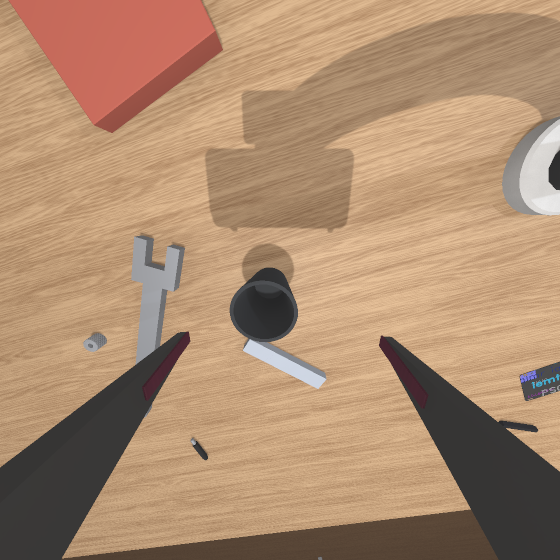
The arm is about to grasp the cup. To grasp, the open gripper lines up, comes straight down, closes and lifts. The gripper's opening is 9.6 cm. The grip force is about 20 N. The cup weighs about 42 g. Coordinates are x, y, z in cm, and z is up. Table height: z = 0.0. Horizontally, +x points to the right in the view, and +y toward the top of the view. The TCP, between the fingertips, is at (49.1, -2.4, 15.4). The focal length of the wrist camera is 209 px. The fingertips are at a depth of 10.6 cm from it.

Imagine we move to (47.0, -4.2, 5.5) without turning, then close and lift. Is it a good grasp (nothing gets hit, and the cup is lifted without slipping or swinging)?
Yes.

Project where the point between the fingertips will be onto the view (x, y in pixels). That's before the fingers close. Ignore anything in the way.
(262, 294)

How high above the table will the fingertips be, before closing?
5.5 cm

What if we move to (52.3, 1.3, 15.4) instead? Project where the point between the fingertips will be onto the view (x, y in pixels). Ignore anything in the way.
(356, 268)

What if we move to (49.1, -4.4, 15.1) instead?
(283, 367)

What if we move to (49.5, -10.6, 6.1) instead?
(287, 354)

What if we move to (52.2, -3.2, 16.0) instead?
(346, 360)
